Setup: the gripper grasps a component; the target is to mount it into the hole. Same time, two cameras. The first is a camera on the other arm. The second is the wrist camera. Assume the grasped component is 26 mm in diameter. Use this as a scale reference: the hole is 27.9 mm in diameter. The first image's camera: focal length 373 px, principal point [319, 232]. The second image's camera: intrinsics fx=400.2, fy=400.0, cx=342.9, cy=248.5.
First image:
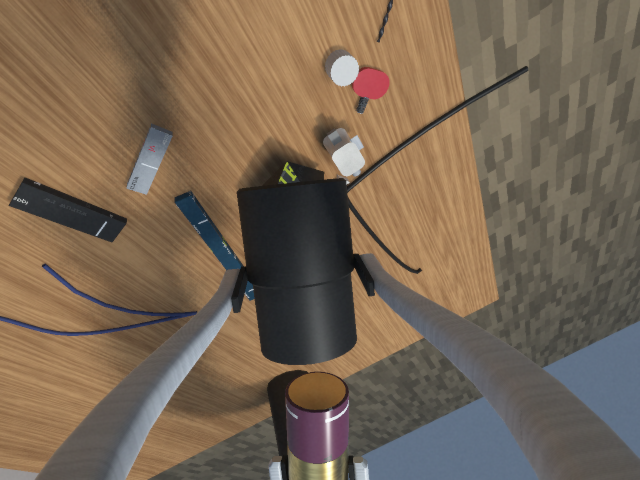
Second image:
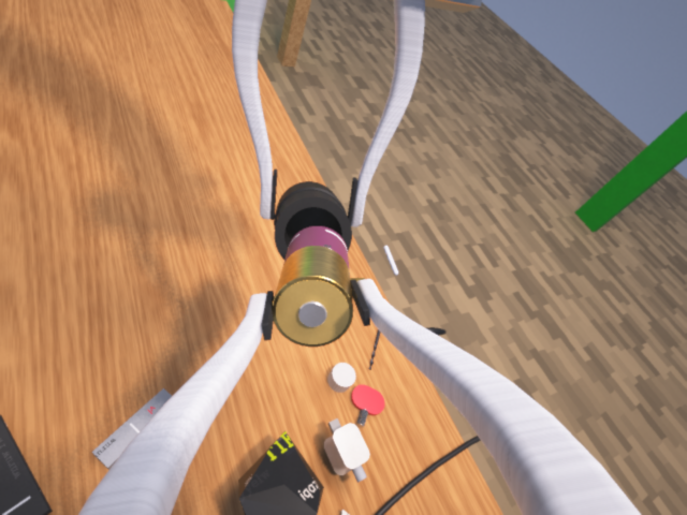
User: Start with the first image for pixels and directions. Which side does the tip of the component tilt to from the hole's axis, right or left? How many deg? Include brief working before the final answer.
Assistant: Tip at [317, 389]
30 mm back along its center line: [318, 451]
If it were straight, that would be at [324, 456]
The difference has a component of 5.6 px left
At about 2.37 px/mm, that's 5.6 / 2.37 = 2.4 mm
Its rear end leans asin(2.4 / 30) = 5° that way, so its tip points right
So: right, 5°
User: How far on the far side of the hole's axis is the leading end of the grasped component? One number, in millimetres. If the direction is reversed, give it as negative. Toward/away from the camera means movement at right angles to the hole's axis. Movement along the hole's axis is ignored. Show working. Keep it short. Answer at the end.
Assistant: The first image: tip at [317, 389], hole at [309, 341]
The second image: tip at [317, 254], hole at [313, 235]
Let g be the gap along the axis, d the offset away from the first image's camera, and s the offset to the right in the first image
s ≈ 1.0 mm
In the first image it looks 19.1 mm out along the axis: 0.92 g - 0.4 d = 19.1
In the second image it looks 8.3 mm out along the axis: 0.23 g + 0.93 d + 0.28 s = 8.3
Solving: g = 22.1 mm, d = 3.2 mm
So: 3.2
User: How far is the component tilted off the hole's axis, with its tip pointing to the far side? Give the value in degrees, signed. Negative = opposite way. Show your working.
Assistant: Tip at [317, 389]
30 mm back along its center line: [318, 451]
If it were straight, that would be at [324, 456]
The difference has a component of 5.9 px to the far side
At about 1.68 px/mm, that's 5.9 / 1.68 = 3.5 mm
Its rear end leans asin(3.5 / 30) = 7° that way, so its tip points to the near side
So: -7
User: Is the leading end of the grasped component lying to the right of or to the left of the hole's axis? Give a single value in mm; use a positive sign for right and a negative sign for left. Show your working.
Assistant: Tip at [317, 389], hole at [309, 341]
Gap along the axis ≈ 22.1 mm
Pushed straight in, it lands at [311, 338]
Its miss has a component of 2.5 px right
Scale that way ≈ 2.52 px/mm
Offset = 2.5 / 2.52 = 1.0 mm
So: 1.0
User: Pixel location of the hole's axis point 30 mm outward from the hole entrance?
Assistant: [317, 412]
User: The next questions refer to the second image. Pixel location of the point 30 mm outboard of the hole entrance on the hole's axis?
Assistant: [317, 252]
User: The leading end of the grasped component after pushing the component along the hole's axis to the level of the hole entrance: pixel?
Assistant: [315, 242]
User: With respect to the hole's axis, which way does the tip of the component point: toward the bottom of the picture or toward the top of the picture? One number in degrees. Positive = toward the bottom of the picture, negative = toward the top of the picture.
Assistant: -6
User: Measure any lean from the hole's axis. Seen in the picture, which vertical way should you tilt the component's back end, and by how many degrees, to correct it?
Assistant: Up, 6°
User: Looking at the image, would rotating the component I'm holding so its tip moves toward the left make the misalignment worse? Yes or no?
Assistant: No
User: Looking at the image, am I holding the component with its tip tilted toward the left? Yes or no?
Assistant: No
